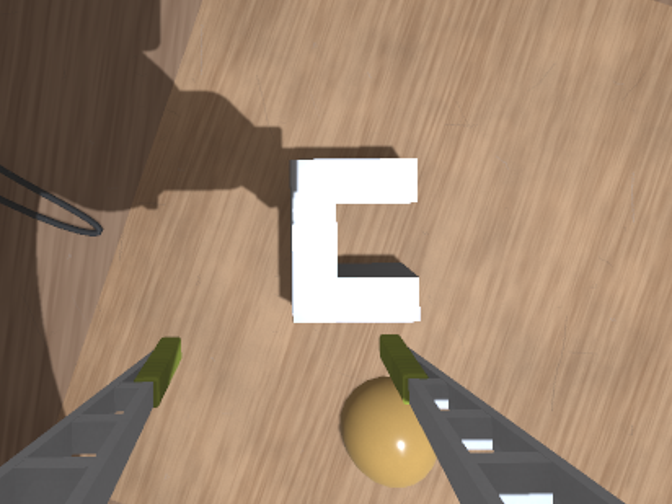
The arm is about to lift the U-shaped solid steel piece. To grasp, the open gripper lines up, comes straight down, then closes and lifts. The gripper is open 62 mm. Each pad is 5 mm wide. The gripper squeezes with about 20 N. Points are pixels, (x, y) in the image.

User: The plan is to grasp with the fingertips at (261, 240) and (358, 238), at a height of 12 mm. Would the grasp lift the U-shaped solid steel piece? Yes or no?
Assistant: Yes
